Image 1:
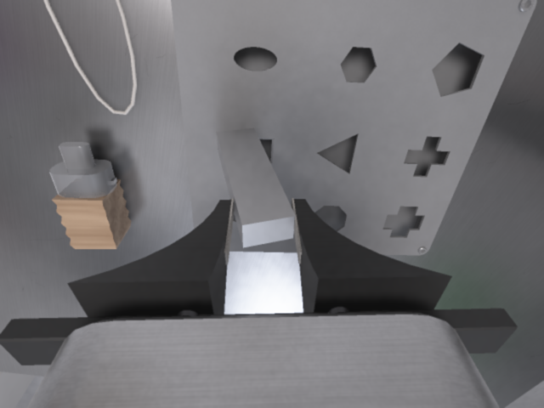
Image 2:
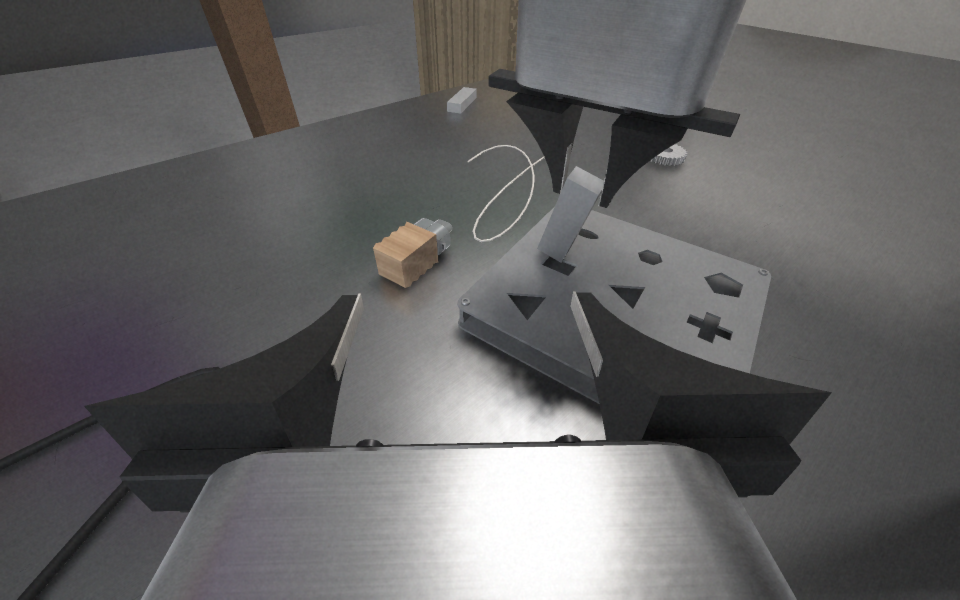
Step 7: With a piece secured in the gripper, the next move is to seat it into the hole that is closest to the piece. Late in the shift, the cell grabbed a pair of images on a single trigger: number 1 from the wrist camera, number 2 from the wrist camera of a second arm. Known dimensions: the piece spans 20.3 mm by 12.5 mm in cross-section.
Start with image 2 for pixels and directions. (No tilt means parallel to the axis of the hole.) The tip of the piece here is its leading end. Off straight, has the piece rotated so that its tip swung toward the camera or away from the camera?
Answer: Away from the camera
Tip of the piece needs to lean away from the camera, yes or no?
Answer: No
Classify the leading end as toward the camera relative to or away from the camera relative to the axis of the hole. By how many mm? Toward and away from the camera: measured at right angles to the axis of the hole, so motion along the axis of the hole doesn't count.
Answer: Away, 10 mm
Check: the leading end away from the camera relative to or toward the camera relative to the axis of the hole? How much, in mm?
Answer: Away, 10 mm
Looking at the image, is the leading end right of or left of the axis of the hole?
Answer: Left
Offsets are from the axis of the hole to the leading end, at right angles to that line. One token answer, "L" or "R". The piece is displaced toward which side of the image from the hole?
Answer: L
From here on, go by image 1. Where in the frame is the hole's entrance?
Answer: (253, 150)
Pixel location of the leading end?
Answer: (235, 140)
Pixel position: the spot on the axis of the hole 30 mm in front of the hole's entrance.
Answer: (251, 173)
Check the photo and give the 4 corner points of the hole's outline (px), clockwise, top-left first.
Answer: (234, 138), (272, 140), (270, 161), (234, 160)
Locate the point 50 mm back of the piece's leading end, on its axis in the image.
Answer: (257, 200)
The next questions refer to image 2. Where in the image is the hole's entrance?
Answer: (559, 264)
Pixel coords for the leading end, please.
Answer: (552, 250)
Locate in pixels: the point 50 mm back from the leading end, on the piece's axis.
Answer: (576, 202)
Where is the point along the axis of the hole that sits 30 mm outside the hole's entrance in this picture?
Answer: (566, 229)
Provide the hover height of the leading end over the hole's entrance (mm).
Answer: 4 mm
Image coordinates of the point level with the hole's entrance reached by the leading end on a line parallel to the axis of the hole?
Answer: (551, 254)
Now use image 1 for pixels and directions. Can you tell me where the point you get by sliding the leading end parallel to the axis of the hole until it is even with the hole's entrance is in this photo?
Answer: (236, 137)
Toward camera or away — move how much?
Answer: 6 mm away from the camera.
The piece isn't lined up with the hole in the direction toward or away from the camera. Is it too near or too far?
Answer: Too near
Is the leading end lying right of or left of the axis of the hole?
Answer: Left
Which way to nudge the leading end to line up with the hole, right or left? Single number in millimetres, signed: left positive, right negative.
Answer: -10
